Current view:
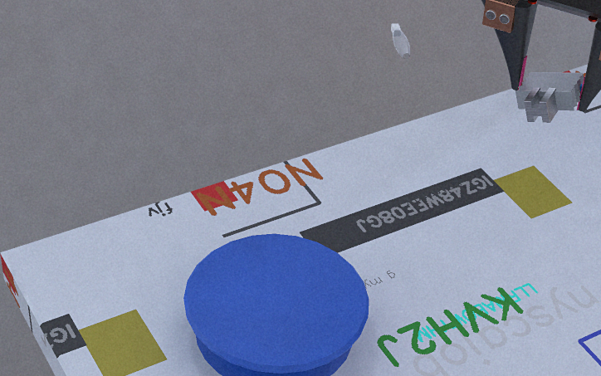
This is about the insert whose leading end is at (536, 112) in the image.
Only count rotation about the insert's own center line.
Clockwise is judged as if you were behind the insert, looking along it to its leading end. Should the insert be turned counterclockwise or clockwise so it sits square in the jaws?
counterclockwise

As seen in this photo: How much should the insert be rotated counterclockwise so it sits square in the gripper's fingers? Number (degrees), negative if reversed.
-18.6

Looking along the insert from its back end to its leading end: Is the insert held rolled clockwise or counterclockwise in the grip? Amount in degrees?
clockwise, 18.6°

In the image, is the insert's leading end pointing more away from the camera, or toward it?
toward

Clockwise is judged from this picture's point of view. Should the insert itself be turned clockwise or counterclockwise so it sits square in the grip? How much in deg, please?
clockwise, 18.6°
